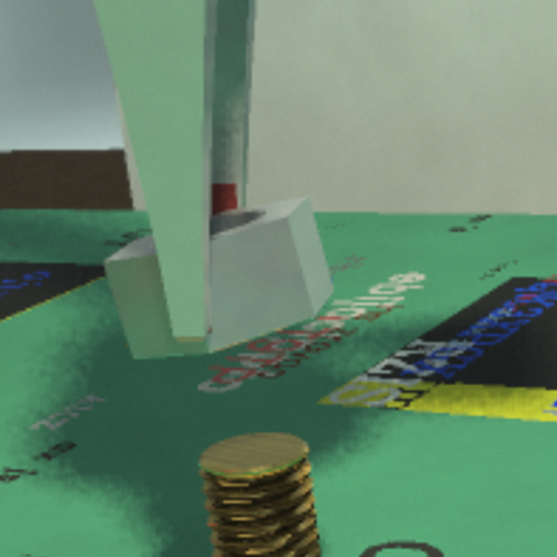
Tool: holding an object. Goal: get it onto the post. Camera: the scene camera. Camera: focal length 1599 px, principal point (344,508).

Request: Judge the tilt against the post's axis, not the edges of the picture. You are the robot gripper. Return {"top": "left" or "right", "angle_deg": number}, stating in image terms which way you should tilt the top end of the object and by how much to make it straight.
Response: {"top": "right", "angle_deg": 8}

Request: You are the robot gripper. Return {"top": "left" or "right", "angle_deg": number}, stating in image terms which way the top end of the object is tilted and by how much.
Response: {"top": "left", "angle_deg": 8}

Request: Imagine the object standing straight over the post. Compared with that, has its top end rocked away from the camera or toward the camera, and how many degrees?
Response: Away from the camera, 5 degrees.

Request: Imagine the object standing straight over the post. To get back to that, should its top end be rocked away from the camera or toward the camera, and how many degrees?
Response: Toward the camera, 5 degrees.
